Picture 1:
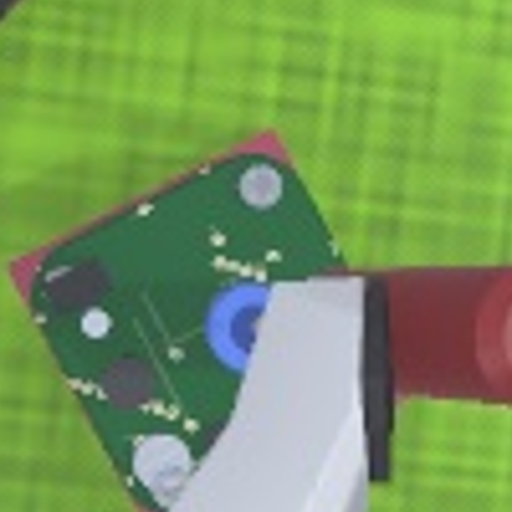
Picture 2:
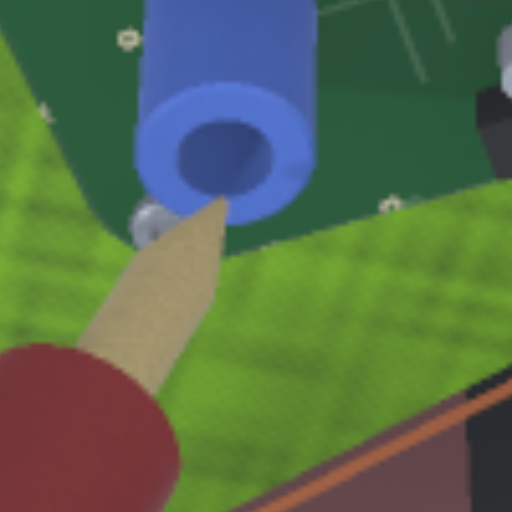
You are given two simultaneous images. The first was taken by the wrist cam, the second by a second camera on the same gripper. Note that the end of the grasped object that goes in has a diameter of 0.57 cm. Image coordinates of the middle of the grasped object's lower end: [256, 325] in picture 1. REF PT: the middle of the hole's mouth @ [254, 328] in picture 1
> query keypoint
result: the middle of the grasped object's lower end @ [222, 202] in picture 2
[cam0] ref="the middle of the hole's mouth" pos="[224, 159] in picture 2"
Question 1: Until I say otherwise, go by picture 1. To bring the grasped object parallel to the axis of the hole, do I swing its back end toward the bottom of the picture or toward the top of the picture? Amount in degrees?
1° down
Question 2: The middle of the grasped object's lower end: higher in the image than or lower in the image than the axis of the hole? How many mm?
0.5 mm higher
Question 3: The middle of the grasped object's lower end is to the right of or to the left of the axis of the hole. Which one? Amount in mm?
0.0 mm
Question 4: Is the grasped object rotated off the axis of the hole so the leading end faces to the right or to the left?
Left
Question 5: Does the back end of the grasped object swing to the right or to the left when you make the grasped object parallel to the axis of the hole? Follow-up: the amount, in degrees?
20° left
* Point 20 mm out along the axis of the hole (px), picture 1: [264, 335]
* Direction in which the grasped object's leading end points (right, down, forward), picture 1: [-0.48, 0.02, 0.87]
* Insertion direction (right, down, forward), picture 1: [-0.16, 0.00, 0.99]
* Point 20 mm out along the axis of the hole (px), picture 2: [216, 363]
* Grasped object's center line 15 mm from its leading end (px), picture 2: [133, 341]
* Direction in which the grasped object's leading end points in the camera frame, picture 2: [0.47, -0.65, 0.60]
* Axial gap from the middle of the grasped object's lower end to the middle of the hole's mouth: 3.8 mm
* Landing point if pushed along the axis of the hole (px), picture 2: [223, 165]
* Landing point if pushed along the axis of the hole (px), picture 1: [254, 324]
